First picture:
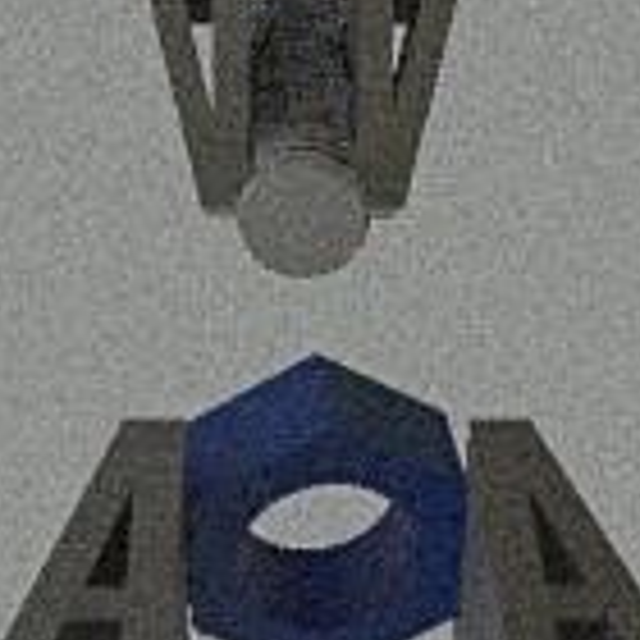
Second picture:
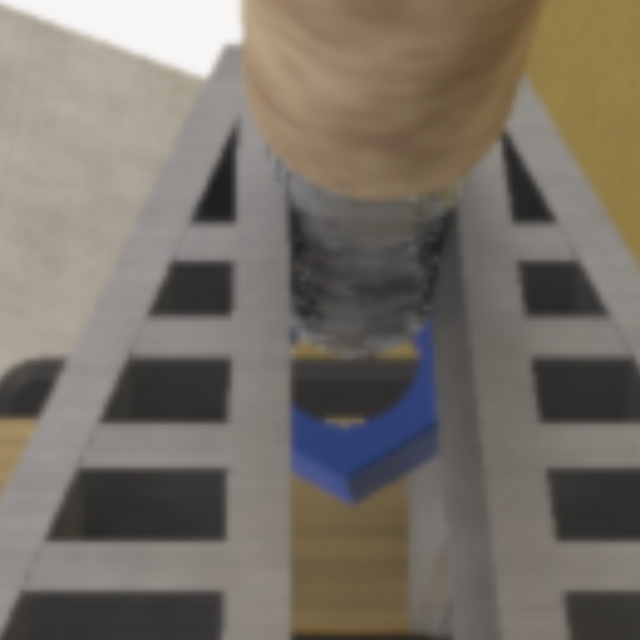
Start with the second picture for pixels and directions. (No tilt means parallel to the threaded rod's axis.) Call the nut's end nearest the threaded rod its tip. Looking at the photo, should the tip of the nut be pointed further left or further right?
It should be pointed further right.

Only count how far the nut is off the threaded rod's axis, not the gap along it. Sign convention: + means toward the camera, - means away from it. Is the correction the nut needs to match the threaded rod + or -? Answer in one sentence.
The correction is +.
